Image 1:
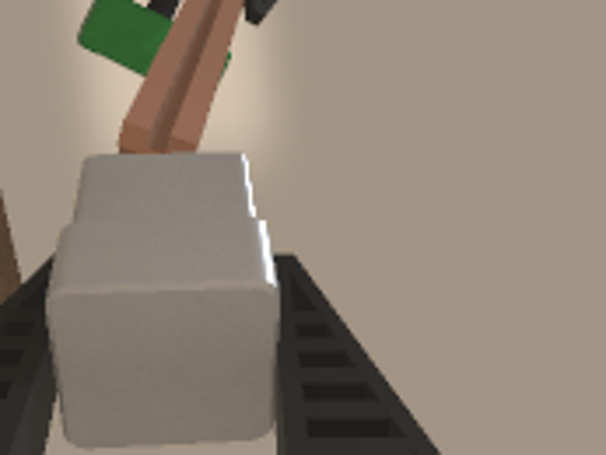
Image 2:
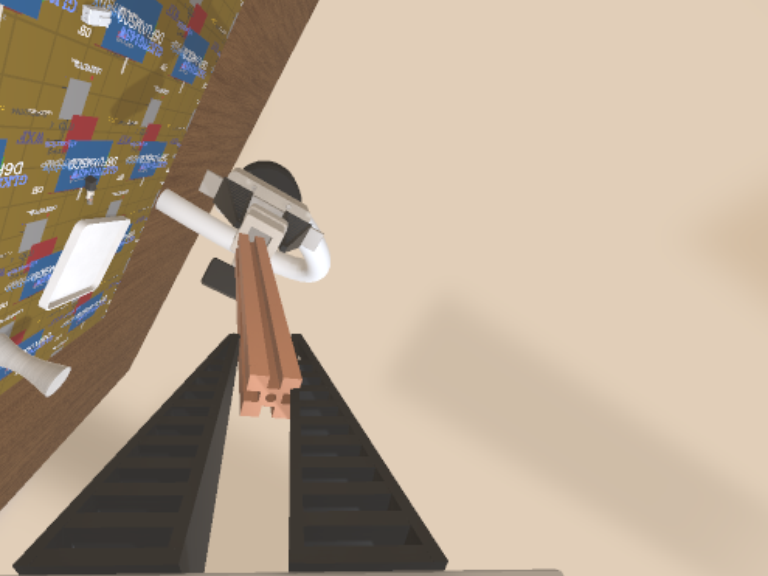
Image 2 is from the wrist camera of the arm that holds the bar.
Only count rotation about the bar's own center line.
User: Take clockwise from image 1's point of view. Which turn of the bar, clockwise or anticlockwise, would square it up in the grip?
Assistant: clockwise

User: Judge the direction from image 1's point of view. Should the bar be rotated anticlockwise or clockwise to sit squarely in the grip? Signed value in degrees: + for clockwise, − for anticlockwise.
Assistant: 13

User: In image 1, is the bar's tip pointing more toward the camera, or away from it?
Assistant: toward

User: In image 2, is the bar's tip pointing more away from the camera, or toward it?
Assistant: away

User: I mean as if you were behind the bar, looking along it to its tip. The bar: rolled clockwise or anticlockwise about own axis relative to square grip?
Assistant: clockwise
